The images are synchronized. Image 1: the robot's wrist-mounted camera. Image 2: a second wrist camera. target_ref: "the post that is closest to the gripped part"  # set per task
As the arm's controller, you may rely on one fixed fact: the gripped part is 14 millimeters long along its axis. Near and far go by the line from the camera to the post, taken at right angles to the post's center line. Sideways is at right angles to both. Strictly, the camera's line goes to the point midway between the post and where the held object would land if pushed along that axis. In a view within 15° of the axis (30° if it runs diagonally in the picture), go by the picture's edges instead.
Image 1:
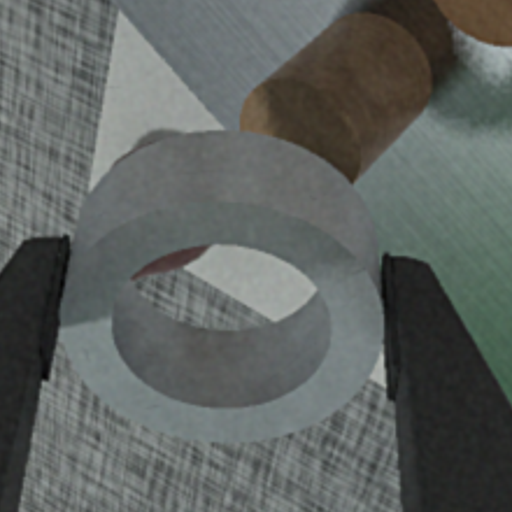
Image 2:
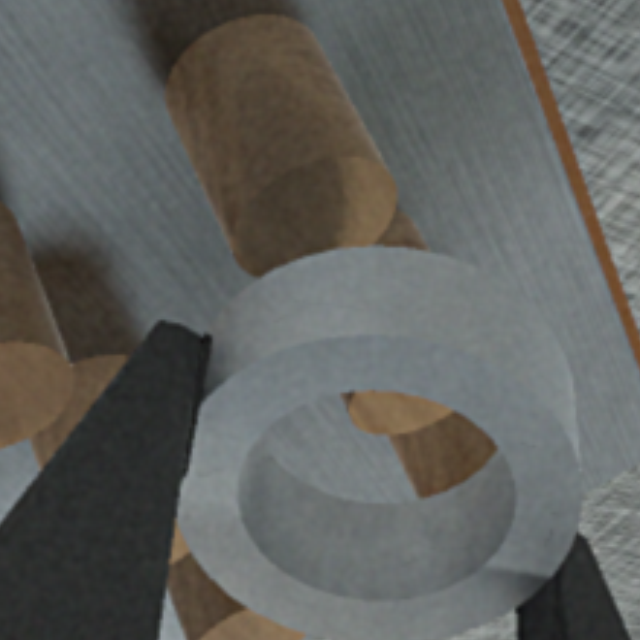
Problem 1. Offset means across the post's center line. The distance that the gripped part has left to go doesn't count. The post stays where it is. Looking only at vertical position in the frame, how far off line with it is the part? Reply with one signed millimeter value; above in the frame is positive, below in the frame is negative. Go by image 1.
-4.0 mm
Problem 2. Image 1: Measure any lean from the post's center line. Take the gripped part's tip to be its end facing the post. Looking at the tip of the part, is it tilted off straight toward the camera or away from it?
Away
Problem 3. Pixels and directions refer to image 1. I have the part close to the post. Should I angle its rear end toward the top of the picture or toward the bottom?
Top
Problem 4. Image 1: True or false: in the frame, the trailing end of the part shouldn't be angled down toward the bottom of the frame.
True
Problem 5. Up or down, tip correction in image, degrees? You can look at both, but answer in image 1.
Down 25°
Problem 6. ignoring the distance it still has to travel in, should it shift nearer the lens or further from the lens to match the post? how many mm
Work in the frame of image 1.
further from the lens, 1.9 mm
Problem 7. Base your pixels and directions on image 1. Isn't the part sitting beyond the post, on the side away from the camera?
No
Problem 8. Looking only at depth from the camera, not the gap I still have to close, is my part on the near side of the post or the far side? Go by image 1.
It's on the near side.
